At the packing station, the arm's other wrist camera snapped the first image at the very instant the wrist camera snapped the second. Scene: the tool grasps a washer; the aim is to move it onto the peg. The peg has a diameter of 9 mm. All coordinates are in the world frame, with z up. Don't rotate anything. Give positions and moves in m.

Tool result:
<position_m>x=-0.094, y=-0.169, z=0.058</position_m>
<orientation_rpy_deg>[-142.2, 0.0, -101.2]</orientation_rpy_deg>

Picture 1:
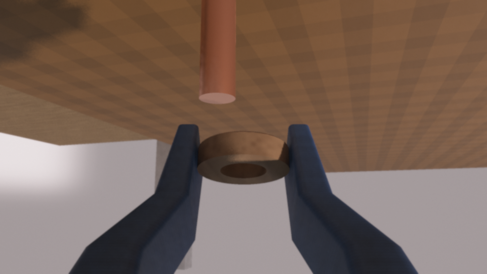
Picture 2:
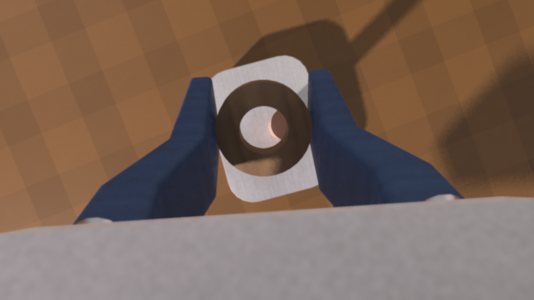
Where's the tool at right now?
x=-0.094, y=-0.169, z=0.058

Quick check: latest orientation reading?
[-142.2, 0.0, -101.2]
